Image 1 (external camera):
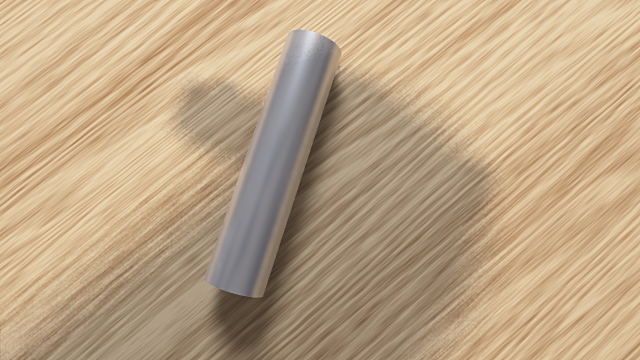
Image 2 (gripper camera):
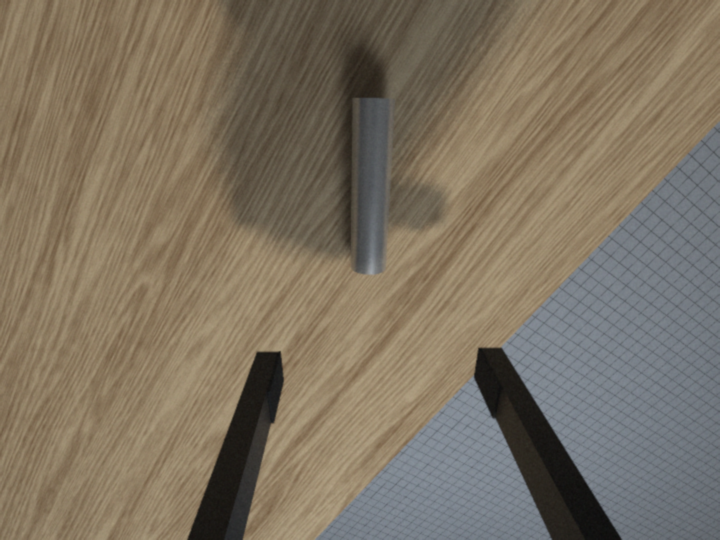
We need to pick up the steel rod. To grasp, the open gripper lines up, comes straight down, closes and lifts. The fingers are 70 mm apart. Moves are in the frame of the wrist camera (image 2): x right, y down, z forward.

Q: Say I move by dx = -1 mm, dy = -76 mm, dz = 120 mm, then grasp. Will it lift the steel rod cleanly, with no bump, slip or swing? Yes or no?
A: Yes

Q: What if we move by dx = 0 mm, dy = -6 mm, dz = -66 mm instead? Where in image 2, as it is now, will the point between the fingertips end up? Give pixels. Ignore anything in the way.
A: (398, 419)

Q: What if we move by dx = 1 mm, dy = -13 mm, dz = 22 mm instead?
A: (380, 319)

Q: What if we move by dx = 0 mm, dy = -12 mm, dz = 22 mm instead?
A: (377, 322)

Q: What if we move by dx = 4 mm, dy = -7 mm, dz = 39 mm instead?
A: (384, 327)

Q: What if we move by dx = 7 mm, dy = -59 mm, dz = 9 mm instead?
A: (396, 206)

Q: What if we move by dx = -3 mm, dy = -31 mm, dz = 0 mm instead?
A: (371, 278)

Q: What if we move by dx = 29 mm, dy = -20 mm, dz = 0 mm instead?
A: (458, 309)

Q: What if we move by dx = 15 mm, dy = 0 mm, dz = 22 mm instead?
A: (413, 351)
